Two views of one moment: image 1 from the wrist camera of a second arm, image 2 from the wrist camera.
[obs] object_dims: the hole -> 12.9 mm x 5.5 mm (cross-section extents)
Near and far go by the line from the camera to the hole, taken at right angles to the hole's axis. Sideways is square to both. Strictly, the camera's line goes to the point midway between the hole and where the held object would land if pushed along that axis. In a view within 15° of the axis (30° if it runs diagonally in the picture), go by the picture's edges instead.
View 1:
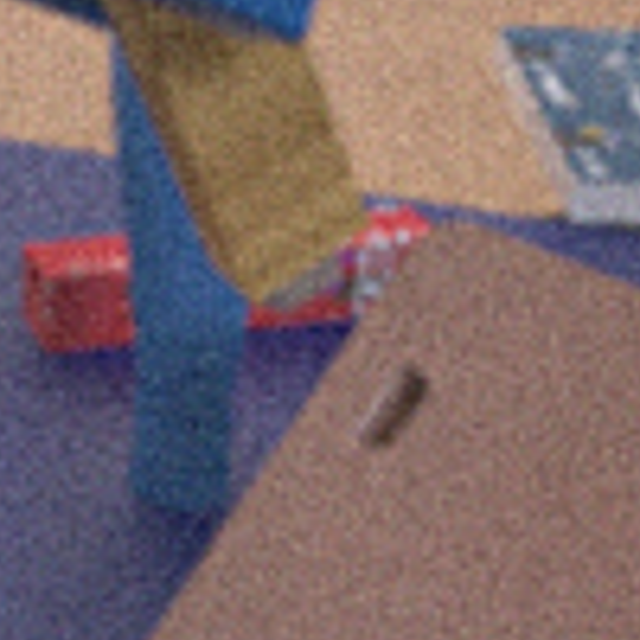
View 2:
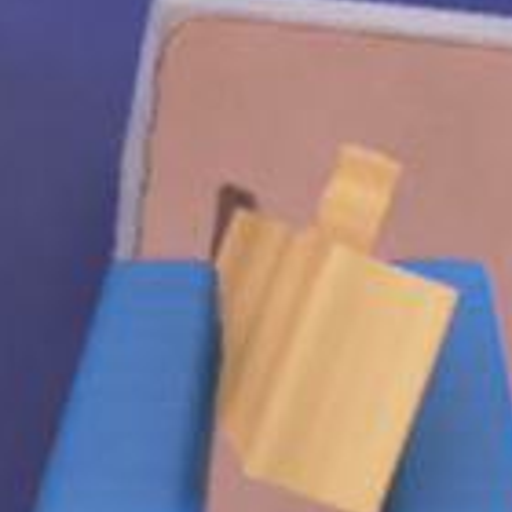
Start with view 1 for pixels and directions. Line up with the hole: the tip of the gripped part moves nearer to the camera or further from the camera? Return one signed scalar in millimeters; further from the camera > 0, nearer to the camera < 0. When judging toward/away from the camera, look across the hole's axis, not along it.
-2.3

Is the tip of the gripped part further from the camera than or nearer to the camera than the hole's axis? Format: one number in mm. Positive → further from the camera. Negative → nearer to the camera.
2.3

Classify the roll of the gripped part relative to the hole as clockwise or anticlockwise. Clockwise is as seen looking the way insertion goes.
Clockwise

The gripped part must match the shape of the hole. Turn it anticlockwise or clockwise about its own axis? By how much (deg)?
Anticlockwise, 16 degrees

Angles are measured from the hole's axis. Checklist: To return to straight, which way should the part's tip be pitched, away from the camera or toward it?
The tip should be pitched 6° away from the camera.

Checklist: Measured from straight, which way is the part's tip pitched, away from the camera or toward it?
The tip is pitched 6° toward the camera.

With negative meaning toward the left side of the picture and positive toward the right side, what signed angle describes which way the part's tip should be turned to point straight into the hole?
+14°

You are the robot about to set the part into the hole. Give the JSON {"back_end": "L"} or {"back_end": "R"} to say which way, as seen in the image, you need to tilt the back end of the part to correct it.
{"back_end": "L"}

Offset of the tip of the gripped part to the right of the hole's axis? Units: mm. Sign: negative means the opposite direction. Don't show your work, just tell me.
1.7

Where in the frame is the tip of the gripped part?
(306, 288)

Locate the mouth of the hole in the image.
(393, 410)

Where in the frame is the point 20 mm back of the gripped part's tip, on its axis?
(262, 169)

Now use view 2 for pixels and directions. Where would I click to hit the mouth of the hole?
(233, 230)

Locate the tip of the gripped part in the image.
(242, 286)

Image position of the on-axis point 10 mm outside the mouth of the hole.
(239, 254)

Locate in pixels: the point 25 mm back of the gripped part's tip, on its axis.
(266, 306)

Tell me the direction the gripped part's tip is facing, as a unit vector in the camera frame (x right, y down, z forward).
[-0.17, 0.05, 0.98]

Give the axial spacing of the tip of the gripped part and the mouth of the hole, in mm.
28.7 mm

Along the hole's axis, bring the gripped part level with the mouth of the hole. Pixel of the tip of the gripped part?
(224, 212)

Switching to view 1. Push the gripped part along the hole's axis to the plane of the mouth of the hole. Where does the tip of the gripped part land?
(394, 391)
